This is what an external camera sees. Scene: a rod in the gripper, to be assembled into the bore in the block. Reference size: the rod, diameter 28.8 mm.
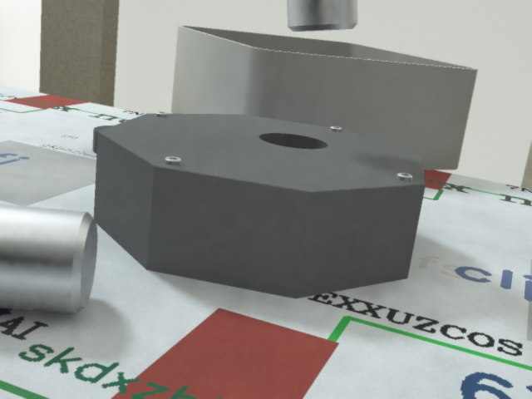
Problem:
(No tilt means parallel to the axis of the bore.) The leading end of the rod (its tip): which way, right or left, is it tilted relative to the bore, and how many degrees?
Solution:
Right, 10°
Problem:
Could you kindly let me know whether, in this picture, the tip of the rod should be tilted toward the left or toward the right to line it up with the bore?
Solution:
The tip should be tilted toward the left.
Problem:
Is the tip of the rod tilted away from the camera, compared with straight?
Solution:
No
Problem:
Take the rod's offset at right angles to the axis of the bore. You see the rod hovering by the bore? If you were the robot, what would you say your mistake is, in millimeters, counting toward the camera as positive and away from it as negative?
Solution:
-7.5 mm
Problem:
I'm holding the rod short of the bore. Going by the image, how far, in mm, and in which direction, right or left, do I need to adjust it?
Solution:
6.0 mm, left
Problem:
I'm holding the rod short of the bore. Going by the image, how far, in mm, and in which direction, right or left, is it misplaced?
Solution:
6.0 mm, right
